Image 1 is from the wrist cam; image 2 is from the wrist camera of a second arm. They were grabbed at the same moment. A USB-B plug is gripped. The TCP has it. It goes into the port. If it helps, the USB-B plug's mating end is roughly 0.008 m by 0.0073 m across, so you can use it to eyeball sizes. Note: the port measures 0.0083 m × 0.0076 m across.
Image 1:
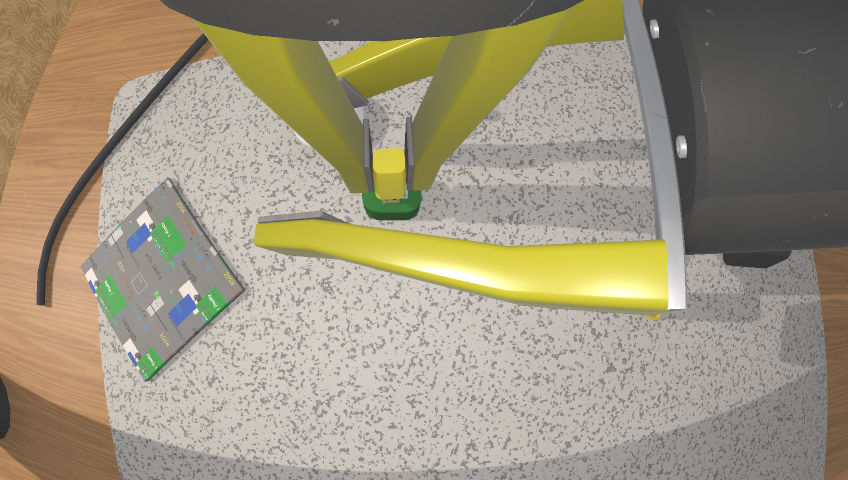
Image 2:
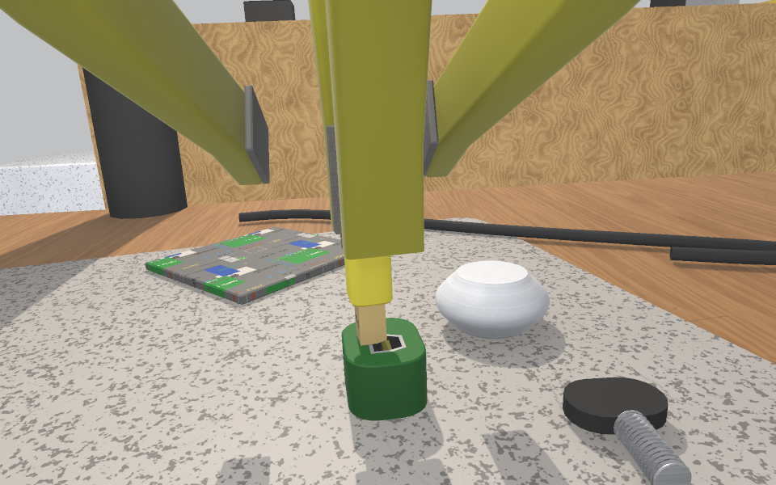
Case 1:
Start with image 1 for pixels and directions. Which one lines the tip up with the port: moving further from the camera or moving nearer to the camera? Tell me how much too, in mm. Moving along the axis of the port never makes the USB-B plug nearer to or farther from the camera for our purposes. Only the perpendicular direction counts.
Further, 3.5 mm
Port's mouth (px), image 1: (396,188)
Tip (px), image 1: (390,195)
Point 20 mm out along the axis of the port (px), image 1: (397,174)
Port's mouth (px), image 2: (386,343)
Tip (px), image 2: (371,338)
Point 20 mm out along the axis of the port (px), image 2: (383,272)
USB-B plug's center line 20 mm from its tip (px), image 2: (367,268)
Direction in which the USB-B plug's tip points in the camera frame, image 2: [0.04, 0.96, 0.28]
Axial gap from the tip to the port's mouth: 0.4 mm
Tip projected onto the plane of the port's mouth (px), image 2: (371,339)
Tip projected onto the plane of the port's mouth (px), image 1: (390,196)
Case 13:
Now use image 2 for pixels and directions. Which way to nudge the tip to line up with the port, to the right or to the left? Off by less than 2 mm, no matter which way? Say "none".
Right
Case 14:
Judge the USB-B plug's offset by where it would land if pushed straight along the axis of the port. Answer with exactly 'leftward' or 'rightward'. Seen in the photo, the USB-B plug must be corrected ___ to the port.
rightward
